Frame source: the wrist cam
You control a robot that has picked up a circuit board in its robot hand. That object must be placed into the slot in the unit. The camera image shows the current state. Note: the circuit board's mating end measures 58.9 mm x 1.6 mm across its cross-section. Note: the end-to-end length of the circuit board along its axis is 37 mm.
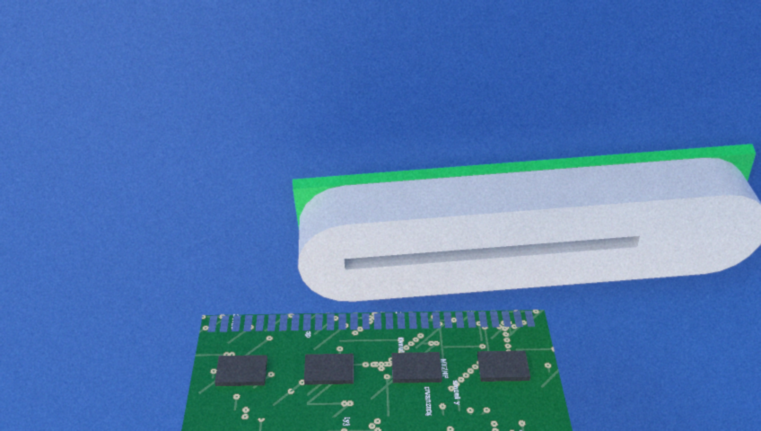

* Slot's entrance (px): [491, 252]
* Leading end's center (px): [374, 314]
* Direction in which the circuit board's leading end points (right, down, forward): [-0.02, -0.66, 0.75]

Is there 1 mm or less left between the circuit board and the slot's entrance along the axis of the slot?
No
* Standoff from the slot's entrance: 24.7 mm
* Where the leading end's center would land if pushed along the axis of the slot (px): [367, 221]

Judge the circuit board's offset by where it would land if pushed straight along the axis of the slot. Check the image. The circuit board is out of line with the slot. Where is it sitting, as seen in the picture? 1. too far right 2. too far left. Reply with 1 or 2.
2

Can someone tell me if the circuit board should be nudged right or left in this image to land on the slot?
It should be nudged right.

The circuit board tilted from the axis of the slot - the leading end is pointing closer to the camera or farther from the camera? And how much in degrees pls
0 degrees

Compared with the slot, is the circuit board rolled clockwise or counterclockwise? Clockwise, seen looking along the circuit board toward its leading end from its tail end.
Clockwise

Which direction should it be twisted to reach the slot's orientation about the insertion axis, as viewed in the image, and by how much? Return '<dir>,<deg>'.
counterclockwise,3

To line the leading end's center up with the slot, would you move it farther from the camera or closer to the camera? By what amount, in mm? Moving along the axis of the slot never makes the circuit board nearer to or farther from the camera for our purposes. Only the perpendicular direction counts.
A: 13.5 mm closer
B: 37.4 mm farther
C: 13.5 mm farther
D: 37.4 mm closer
C

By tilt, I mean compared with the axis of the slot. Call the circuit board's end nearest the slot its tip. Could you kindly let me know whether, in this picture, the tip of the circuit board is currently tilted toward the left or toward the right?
The tip is tilted toward the right.

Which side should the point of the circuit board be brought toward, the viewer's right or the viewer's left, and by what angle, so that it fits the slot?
The viewer's left, 2°
